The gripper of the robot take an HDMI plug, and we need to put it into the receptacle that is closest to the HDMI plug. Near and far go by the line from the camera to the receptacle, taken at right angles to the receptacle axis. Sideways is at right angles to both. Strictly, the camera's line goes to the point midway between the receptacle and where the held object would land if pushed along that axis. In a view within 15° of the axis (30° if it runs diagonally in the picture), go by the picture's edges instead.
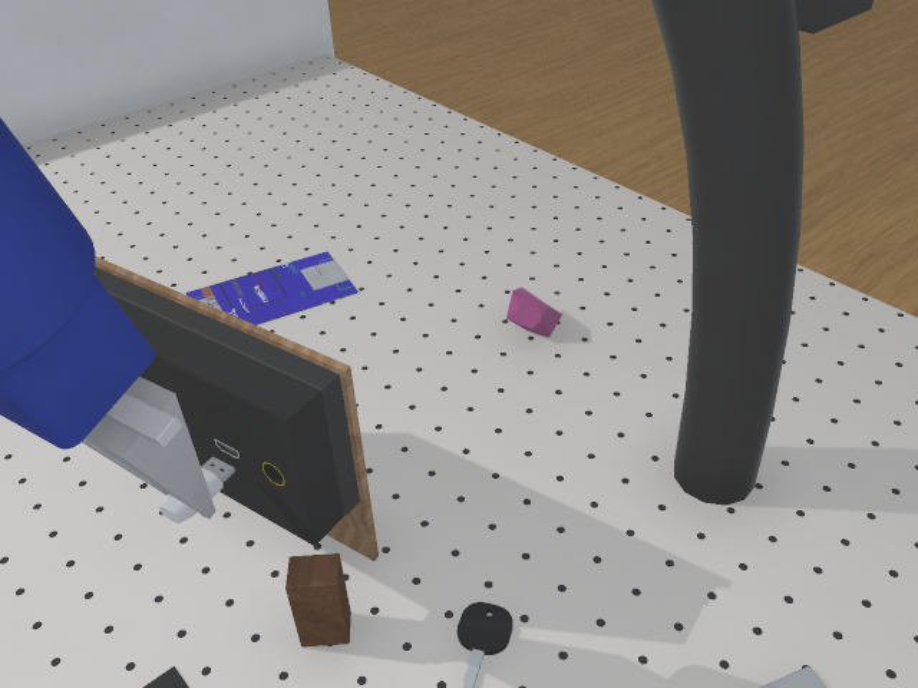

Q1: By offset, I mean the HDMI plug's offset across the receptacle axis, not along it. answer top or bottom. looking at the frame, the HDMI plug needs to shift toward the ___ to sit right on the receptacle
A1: top

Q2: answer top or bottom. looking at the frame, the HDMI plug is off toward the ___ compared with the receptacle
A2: bottom

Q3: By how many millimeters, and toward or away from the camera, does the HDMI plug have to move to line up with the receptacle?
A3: 3.5 mm away from the camera.
